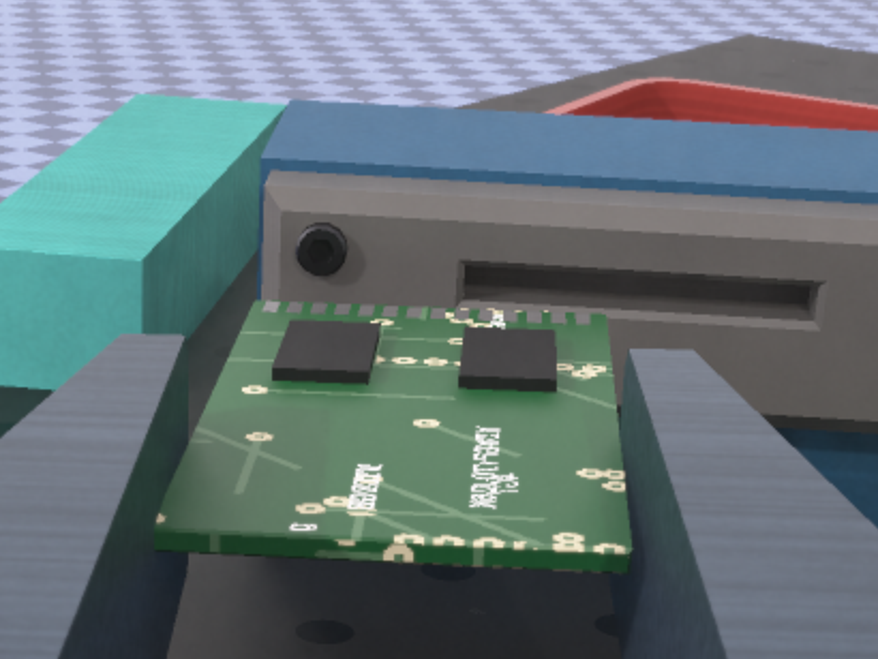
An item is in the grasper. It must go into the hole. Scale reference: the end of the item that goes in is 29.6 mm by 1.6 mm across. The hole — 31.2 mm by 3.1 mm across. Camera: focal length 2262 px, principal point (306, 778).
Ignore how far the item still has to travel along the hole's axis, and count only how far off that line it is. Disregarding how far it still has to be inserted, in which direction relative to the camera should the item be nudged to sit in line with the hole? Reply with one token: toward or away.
away

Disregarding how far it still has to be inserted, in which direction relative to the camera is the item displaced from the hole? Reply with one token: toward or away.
toward

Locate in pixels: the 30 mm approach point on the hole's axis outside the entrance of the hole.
(652, 402)

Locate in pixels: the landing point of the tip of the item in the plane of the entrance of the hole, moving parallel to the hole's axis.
(435, 278)

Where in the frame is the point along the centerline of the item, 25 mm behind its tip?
(414, 399)

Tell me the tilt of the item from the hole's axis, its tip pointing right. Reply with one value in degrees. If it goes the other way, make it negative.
0

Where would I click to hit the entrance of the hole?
(639, 295)

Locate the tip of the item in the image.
(429, 315)

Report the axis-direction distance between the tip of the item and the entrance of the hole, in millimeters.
11.6

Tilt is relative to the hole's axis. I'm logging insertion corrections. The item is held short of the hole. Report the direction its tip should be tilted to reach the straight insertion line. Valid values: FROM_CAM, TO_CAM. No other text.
TO_CAM

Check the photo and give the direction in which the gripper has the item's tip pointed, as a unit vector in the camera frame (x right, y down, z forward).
[0.09, -0.43, 0.90]

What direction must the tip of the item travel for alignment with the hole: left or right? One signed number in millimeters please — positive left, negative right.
-18.1

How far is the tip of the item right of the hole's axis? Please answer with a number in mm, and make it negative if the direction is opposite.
-18.1

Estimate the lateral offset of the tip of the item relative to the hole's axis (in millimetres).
18.1
